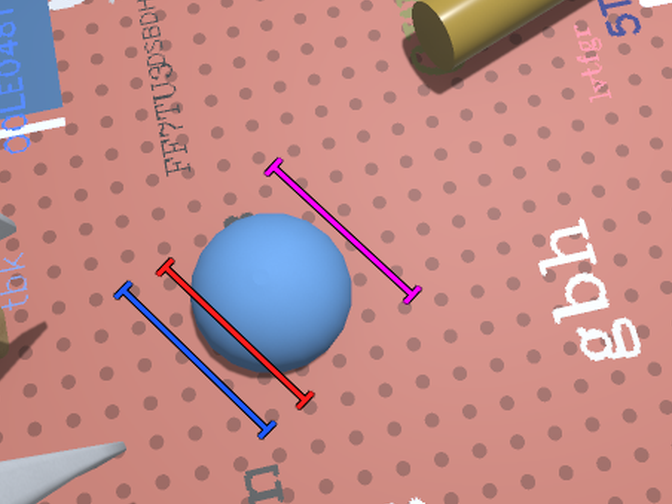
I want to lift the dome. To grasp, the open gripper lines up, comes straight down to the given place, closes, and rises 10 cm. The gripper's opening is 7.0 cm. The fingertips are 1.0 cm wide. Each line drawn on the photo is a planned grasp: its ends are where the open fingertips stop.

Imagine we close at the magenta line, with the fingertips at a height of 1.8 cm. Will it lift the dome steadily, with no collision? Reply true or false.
false
